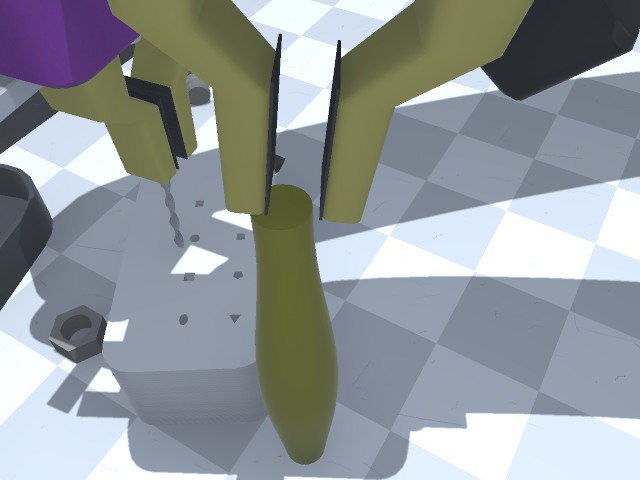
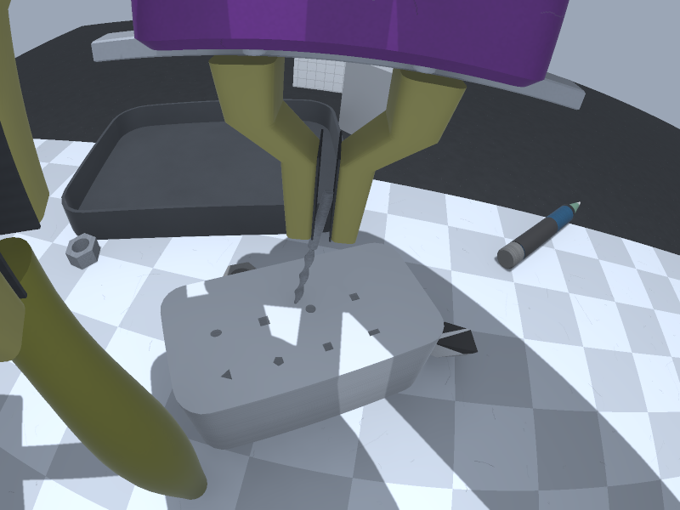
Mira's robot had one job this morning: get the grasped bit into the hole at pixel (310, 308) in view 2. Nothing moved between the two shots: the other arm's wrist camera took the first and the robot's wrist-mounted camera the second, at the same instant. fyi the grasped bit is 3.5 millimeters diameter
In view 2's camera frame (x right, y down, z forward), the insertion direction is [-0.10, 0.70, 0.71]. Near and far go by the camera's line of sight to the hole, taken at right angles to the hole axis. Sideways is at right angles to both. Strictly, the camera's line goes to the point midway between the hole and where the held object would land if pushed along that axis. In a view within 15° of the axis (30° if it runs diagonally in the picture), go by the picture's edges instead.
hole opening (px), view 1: [194, 238]
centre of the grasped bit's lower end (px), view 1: [180, 246]
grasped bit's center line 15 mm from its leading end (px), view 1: [172, 214]
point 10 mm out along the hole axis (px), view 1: [189, 220]
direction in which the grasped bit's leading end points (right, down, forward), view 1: [0.04, 0.78, 0.62]
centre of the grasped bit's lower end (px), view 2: [296, 300]
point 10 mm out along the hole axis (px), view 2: [311, 292]
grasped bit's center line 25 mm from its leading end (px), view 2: [310, 252]
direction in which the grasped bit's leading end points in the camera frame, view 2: [-0.27, 0.74, 0.62]
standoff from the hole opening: 0.4 mm
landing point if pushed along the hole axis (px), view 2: [296, 301]
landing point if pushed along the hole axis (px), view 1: [180, 246]

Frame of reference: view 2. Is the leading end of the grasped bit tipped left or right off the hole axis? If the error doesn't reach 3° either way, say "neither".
left

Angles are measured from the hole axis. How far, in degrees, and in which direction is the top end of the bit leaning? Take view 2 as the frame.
10° to the right

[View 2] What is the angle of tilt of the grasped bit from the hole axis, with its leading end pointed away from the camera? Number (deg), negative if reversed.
-5

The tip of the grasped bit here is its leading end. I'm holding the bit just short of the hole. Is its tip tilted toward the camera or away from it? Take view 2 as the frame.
Toward the camera.

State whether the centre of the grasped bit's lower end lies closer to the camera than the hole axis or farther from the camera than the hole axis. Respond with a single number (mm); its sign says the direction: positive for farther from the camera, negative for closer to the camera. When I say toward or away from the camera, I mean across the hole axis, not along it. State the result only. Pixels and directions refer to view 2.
3.1

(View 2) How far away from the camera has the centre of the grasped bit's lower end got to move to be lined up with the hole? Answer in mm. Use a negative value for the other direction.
-3.1

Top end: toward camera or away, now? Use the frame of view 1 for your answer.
away

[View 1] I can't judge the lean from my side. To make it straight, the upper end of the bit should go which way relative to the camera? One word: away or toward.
toward
